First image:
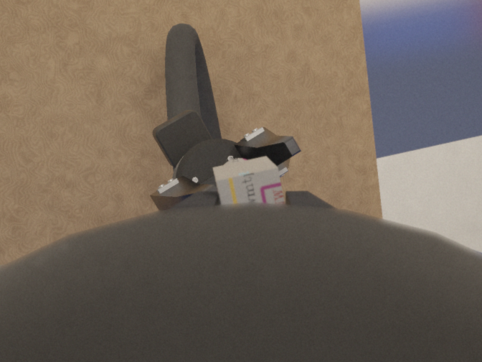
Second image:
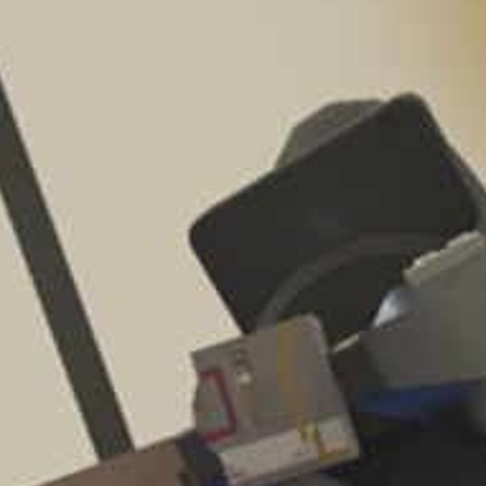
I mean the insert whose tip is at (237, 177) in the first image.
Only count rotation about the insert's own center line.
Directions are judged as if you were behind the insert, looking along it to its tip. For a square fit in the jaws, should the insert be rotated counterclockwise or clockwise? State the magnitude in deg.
Clockwise, 11 degrees
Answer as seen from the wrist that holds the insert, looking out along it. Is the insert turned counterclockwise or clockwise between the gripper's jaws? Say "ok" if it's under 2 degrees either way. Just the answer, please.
Counterclockwise
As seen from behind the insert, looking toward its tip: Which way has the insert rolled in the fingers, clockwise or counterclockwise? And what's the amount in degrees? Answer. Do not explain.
Counterclockwise, 11 degrees
